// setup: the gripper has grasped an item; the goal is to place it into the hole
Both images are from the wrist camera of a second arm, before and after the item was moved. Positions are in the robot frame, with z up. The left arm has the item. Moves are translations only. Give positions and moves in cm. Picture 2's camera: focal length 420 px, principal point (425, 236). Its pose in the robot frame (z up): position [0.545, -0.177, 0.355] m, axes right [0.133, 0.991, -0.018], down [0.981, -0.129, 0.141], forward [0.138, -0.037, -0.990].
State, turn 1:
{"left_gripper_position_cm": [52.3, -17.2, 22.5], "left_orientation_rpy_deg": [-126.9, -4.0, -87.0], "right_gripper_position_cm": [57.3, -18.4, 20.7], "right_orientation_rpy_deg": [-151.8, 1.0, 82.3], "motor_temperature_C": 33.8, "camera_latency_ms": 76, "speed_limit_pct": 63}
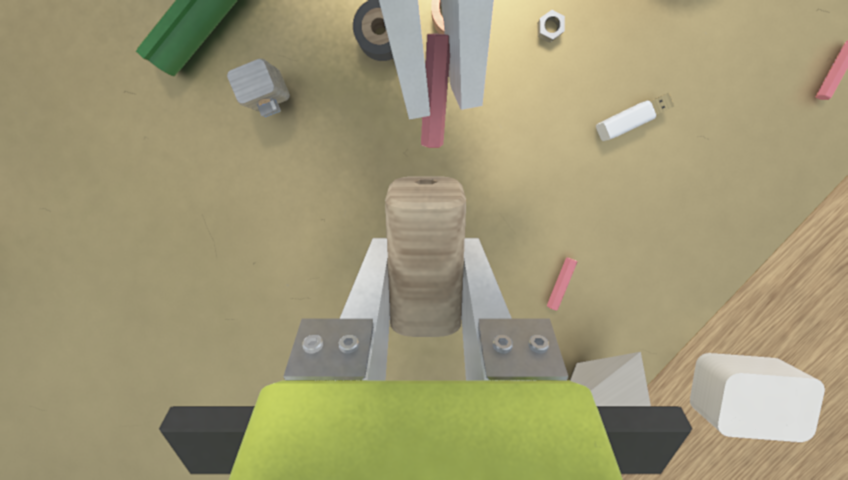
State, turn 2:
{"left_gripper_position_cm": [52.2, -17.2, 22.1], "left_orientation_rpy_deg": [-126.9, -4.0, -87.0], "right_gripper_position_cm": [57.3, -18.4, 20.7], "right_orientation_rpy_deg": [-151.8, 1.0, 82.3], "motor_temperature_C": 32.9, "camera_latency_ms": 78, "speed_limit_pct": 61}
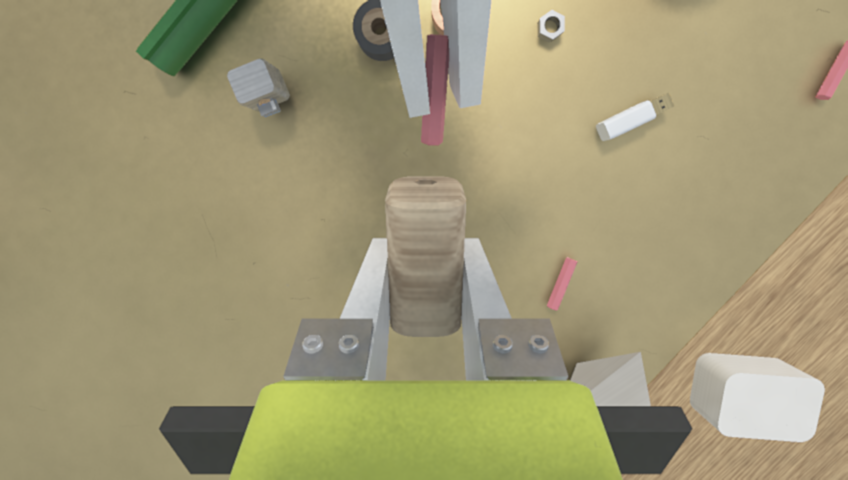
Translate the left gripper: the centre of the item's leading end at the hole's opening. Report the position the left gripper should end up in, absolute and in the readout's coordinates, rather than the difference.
[53.4, -17.6, 21.9]
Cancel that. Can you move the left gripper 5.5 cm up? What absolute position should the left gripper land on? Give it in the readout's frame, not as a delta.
[52.2, -17.2, 27.6]
